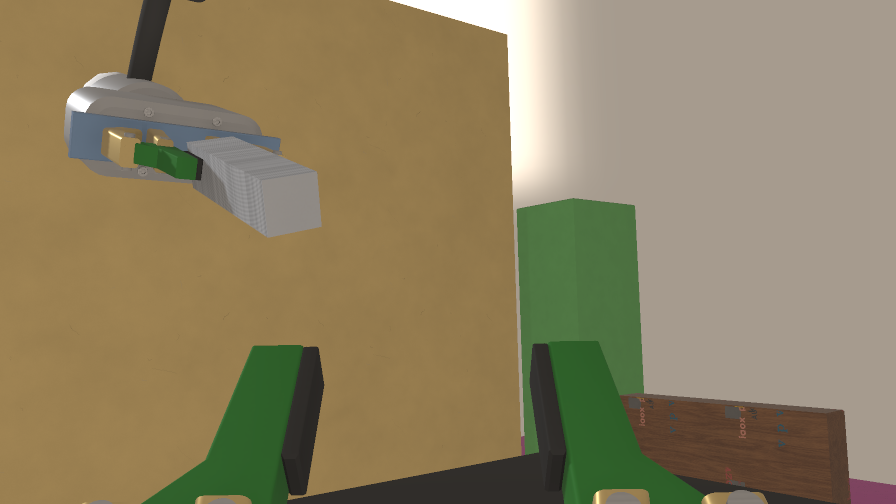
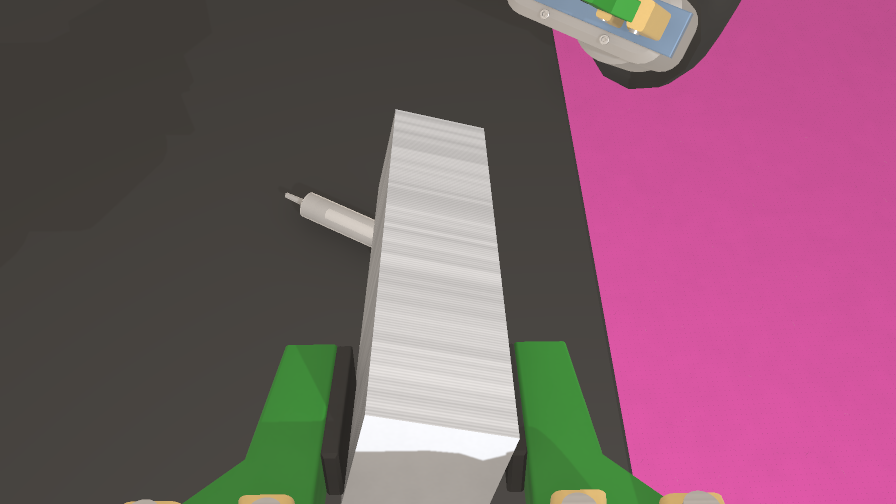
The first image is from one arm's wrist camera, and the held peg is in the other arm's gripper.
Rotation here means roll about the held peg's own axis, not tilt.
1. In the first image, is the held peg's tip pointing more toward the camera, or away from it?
toward
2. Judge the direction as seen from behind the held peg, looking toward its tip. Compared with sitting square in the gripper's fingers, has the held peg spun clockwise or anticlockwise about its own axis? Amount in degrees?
clockwise, 14°
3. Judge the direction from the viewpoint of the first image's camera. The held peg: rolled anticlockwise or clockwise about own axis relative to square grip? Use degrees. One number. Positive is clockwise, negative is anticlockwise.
-14
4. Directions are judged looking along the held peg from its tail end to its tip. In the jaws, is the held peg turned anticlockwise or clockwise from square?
clockwise
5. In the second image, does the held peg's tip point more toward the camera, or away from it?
away
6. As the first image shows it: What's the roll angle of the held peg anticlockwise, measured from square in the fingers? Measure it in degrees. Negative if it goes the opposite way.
14
